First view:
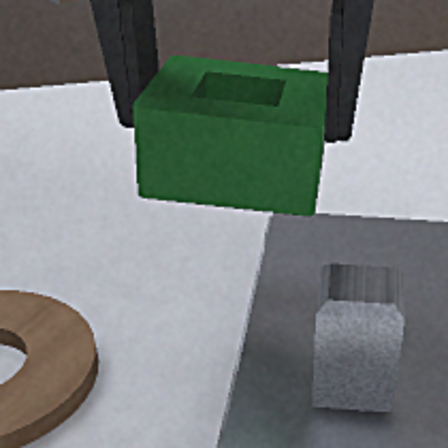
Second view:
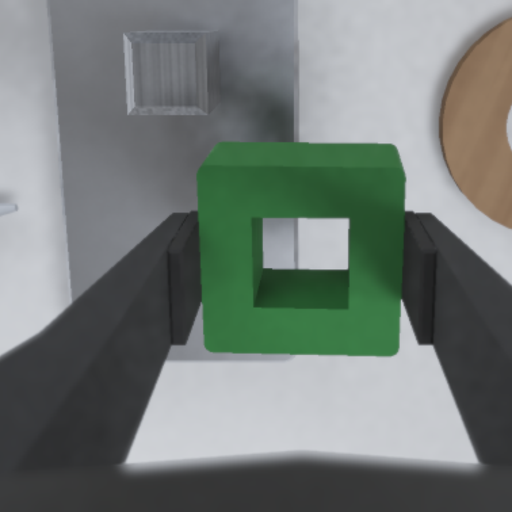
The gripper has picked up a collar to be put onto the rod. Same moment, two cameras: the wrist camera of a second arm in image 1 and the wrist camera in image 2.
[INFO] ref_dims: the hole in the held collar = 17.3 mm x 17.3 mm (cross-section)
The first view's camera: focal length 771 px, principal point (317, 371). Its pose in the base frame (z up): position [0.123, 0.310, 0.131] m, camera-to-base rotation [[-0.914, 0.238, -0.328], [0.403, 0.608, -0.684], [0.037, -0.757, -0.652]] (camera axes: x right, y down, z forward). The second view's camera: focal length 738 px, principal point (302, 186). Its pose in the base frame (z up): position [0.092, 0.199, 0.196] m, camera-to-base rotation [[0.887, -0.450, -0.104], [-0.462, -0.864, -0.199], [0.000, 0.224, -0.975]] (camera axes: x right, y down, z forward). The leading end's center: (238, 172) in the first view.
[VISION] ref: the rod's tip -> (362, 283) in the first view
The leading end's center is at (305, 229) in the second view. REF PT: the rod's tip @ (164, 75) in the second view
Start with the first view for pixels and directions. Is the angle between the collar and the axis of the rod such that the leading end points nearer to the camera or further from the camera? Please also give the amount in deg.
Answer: 3 deg nearer
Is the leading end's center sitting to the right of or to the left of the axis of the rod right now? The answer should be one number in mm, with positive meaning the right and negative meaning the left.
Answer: -25.9
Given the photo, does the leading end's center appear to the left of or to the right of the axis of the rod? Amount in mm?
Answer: 25.9 mm left
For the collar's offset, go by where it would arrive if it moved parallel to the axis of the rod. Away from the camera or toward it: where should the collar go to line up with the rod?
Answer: Toward it
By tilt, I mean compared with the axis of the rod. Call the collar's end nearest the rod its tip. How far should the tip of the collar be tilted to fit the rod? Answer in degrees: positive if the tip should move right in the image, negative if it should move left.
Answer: +3°
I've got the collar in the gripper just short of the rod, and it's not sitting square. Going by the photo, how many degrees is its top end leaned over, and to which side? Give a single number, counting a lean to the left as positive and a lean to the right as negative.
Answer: -3°
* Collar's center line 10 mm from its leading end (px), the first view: (239, 127)
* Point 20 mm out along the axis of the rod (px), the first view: (370, 189)
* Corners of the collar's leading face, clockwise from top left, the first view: (173, 134), (324, 151), (314, 218), (135, 198)
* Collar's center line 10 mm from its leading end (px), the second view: (303, 247)
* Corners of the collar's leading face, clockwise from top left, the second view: (213, 141), (398, 143), (392, 312), (219, 308)
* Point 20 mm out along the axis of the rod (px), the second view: (143, 84)
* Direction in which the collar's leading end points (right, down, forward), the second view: [0.05, -0.29, 0.96]
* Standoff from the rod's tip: 6.3 mm
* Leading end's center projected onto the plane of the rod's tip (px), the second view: (305, 220)
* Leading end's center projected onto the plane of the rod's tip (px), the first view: (238, 198)
